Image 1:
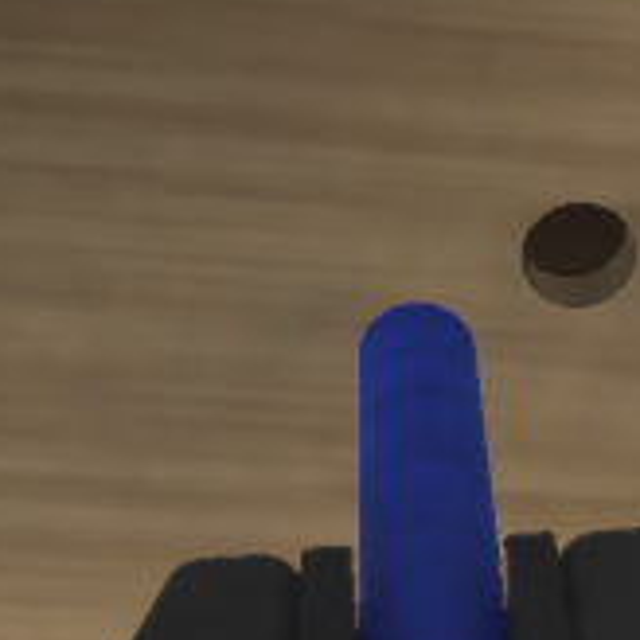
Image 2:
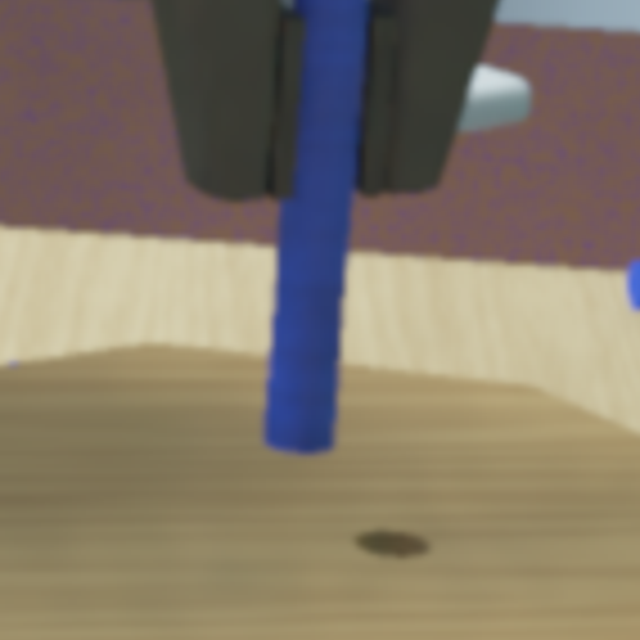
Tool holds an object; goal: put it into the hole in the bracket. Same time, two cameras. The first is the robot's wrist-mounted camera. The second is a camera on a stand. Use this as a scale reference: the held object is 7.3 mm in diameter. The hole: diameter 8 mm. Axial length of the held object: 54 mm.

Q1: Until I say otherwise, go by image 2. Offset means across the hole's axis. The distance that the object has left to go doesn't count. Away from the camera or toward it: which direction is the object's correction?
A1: Away from the camera.
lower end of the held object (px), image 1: (417, 355)
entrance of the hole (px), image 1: (578, 255)
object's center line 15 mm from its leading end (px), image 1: (425, 492)
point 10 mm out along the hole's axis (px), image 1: (596, 326)
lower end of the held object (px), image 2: (298, 442)
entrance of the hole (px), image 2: (392, 544)
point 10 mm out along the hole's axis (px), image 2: (399, 452)
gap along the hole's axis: 11.8 mm
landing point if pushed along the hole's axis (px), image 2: (291, 551)
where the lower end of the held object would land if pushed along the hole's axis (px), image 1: (411, 268)
